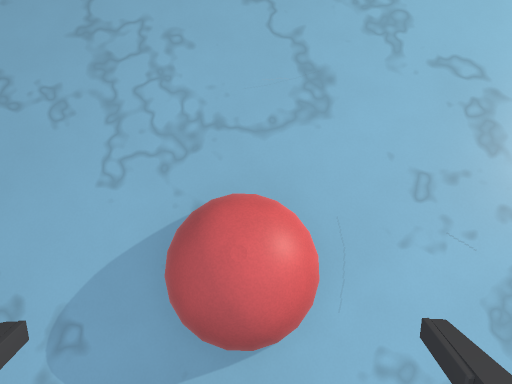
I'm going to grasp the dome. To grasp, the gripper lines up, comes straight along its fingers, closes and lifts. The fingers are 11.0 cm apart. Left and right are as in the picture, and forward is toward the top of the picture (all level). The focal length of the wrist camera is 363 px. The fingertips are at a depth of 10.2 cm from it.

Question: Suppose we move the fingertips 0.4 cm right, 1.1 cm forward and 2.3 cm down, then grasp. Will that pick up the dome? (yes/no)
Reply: no

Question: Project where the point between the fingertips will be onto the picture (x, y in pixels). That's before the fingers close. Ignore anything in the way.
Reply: (243, 295)
